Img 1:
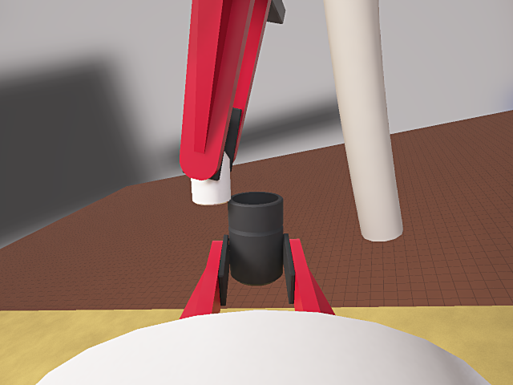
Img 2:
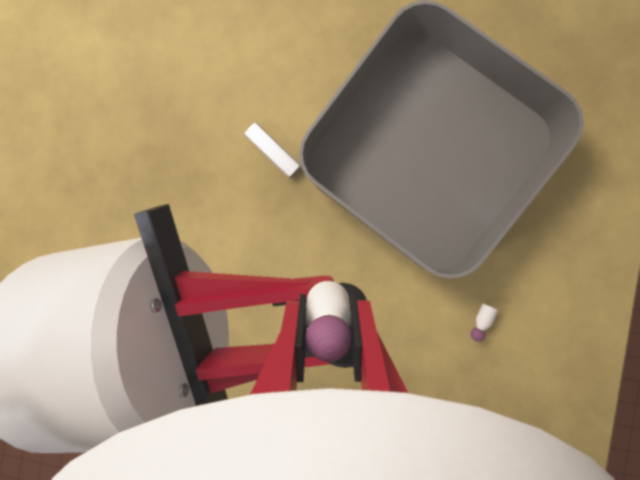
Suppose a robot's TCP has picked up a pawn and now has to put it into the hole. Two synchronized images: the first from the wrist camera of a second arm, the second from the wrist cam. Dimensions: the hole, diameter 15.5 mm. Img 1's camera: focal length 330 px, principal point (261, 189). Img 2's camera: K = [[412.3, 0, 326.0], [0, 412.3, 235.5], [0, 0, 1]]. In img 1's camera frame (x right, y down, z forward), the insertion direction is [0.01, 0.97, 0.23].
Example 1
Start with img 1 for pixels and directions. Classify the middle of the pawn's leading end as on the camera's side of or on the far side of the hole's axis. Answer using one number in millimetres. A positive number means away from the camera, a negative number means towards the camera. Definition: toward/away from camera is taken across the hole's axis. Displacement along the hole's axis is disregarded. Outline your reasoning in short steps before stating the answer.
Img 1: leading end at (212, 200), hole at (255, 197)
Img 2: leading end at (328, 300), hole at (345, 341)
Let g be the gap along the axis, d the offset away from img 1's camera, and s the offset to the right in img 1
s ≈ -14.2 mm
In img 1 it looks -0.5 mm out along the axis: 0.97 g + 0.26 d + 0.02 s = -0.5
In img 2 it looks -4.0 mm across the axis (right is positive): 0.98 d + 0.18 s = -4.0
Solving: g = 0.2 mm, d = -1.5 mm
So: -1.5
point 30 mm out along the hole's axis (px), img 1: (253, 104)
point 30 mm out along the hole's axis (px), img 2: (351, 402)
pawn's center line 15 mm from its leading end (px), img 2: (328, 322)
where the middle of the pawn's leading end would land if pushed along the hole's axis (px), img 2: (328, 300)
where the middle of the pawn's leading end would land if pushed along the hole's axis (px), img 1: (212, 200)
